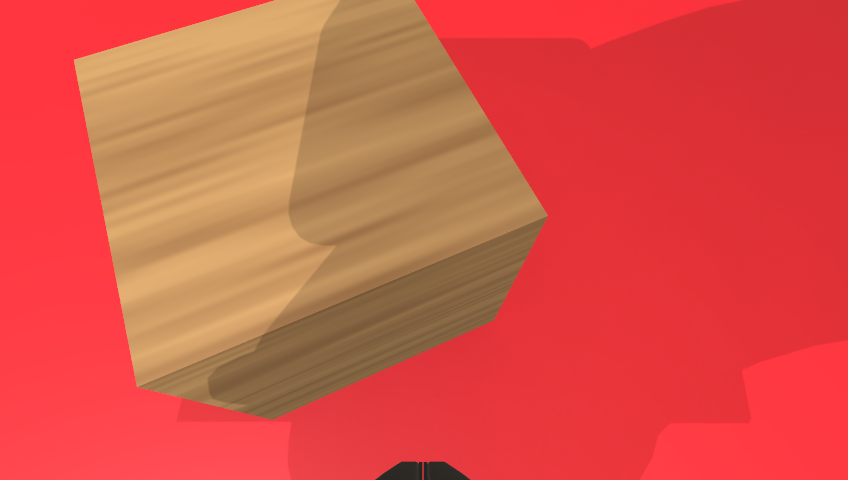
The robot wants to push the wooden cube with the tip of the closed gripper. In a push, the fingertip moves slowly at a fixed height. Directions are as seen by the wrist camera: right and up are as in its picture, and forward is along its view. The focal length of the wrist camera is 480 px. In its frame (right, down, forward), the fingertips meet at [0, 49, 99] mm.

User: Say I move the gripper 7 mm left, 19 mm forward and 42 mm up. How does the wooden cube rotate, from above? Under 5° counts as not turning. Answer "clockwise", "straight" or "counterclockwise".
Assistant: counterclockwise

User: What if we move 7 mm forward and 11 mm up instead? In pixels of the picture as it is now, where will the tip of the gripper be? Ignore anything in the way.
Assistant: [423, 409]
